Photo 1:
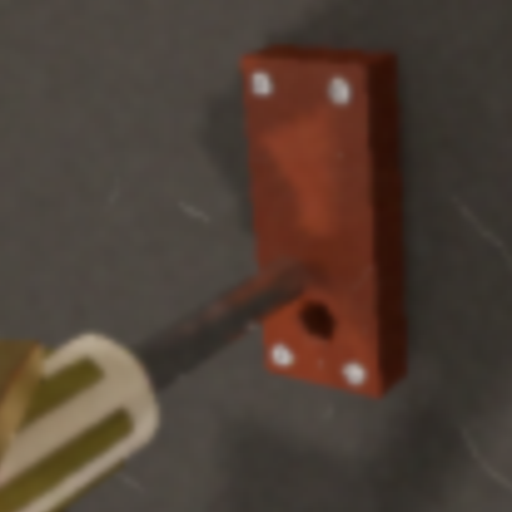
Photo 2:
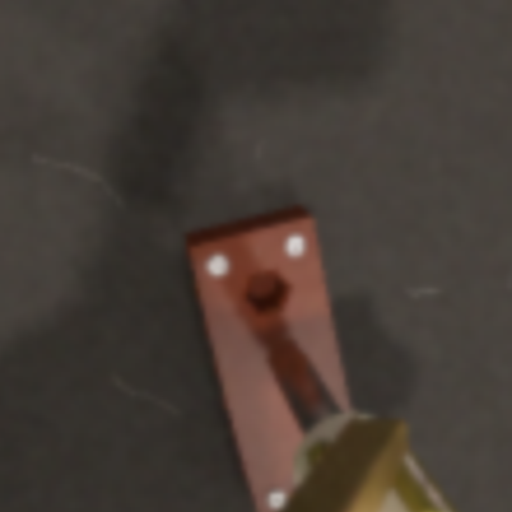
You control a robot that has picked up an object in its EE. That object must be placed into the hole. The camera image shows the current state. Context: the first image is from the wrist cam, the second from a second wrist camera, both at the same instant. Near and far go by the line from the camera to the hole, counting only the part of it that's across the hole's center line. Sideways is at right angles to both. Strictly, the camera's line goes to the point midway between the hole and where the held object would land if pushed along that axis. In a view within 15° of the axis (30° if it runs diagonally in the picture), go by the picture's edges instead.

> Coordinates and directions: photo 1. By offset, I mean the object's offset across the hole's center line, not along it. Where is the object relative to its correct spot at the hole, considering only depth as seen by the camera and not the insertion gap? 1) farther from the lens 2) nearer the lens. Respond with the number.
2

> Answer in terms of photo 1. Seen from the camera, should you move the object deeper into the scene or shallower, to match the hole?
Deeper

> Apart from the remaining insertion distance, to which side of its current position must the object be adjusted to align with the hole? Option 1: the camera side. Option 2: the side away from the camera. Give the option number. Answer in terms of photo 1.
2

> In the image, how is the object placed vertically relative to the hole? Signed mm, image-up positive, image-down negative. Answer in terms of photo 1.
+11.0 mm

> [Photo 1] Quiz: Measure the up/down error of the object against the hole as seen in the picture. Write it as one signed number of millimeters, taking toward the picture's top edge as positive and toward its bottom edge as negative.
+11.0 mm

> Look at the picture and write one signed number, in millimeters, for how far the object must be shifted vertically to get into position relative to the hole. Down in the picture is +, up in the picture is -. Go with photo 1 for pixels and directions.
+11.0 mm
